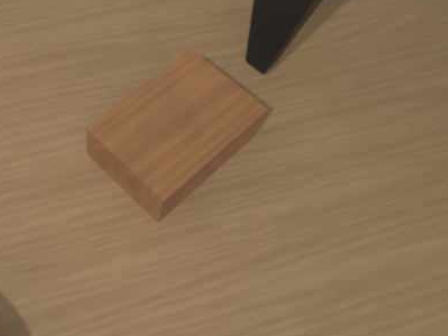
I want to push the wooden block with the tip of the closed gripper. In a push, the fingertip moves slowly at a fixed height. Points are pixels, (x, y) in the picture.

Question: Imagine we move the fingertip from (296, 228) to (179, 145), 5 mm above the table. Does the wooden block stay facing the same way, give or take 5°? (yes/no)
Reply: yes
